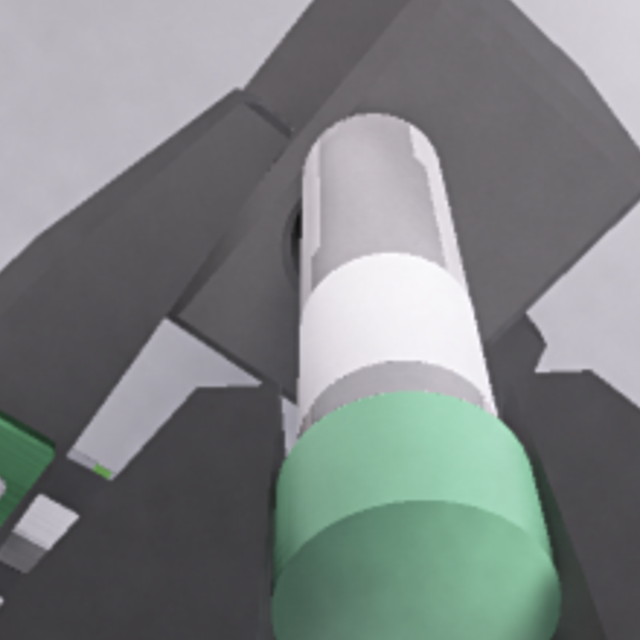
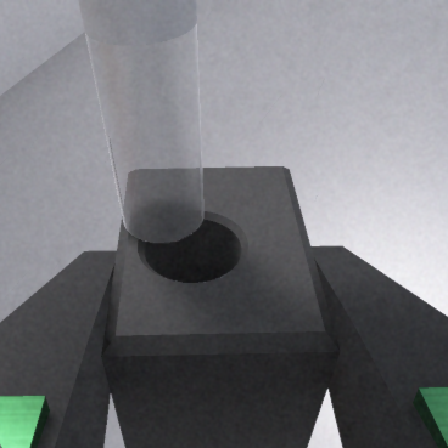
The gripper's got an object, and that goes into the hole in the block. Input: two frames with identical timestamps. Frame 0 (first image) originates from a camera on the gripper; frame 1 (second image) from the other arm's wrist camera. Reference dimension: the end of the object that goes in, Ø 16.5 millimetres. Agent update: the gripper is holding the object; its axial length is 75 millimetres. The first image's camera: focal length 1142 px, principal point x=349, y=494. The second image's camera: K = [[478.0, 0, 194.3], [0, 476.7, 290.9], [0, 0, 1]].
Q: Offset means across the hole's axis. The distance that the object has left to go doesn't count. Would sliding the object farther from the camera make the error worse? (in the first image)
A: No
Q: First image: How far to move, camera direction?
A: 9 mm away from the camera.
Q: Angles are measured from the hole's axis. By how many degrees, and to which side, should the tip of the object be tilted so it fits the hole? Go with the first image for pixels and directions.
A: 2° to the left
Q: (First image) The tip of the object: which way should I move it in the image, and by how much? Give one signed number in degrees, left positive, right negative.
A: 2°
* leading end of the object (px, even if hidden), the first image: x=371, y=178
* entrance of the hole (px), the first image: x=367, y=248
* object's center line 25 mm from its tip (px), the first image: x=381, y=274
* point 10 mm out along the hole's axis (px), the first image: x=373, y=286
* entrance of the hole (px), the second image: x=192, y=243
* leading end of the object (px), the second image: x=164, y=219
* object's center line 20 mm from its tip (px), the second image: x=153, y=129
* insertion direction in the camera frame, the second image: [0.01, 0.69, 0.72]
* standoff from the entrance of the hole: 0 mm
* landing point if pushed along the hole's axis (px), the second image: x=164, y=221
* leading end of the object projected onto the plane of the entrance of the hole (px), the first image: x=371, y=177
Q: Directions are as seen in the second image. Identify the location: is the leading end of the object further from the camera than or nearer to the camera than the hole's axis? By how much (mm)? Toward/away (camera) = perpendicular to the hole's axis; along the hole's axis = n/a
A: 8 mm further
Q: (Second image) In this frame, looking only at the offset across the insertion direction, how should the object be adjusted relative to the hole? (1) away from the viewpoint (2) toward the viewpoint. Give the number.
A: 2
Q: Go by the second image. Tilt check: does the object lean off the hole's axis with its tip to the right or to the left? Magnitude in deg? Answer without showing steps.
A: 2 deg right
